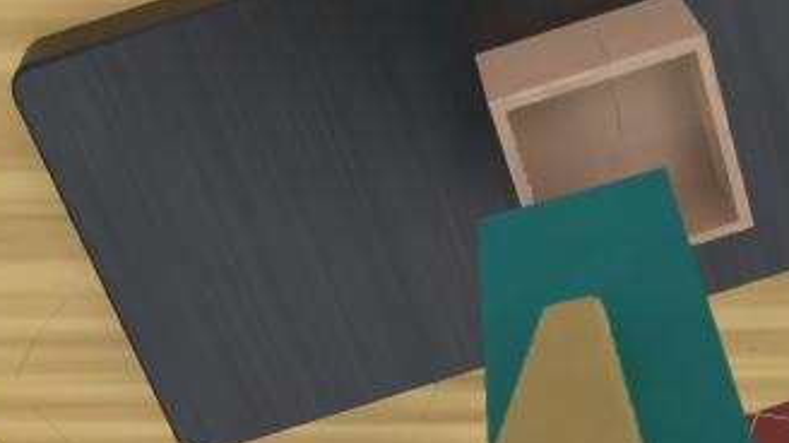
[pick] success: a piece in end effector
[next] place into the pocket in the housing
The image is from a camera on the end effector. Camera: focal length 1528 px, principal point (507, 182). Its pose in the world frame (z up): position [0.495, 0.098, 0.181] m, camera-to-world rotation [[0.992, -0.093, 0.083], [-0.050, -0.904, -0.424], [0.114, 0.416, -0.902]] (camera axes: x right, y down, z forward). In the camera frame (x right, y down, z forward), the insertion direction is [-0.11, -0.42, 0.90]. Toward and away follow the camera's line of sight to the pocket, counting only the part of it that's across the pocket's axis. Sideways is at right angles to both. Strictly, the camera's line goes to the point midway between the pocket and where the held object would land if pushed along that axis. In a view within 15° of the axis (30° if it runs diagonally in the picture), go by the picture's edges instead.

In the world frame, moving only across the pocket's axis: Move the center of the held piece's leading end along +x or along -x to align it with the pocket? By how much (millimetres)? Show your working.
Move right ≈ 7.1 mm, along [0.95, 0.31, 0.00]
Move farther from the camera ≈ -5.5 mm, along [0.31, -0.95, 0.00]
x: 7.1 × 0.95 + -5.5 × 0.31 = 5.0 mm
Answer: +x, 5.0 mm

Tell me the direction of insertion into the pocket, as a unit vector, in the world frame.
[0.00, 0.00, -1.00]

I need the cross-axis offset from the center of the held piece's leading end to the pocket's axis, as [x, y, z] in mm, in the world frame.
[5.1, 7.4, 0.0]

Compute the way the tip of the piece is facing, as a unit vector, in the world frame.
[0.08, -0.01, -1.00]

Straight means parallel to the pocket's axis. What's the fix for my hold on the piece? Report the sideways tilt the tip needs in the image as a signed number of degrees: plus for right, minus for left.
-4°

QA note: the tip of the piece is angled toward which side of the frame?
Right

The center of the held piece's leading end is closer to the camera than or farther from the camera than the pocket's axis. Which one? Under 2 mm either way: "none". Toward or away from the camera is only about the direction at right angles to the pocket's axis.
farther

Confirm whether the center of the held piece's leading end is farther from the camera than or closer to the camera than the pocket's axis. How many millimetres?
farther, 5.5 mm

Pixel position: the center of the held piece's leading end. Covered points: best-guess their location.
(595, 271)

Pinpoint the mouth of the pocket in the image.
(625, 167)

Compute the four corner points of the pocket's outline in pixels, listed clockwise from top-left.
(505, 111), (696, 50), (739, 220), (558, 278)

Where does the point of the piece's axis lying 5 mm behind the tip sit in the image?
(599, 294)

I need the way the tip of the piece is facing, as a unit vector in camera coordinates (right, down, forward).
[-0.04, -0.42, 0.91]

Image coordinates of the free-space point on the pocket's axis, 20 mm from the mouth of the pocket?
(663, 251)

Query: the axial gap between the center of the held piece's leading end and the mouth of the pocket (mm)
9.2 mm

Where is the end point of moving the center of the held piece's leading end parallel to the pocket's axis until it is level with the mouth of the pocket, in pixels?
(581, 232)

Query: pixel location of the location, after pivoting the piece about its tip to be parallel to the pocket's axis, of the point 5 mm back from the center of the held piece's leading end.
(603, 294)
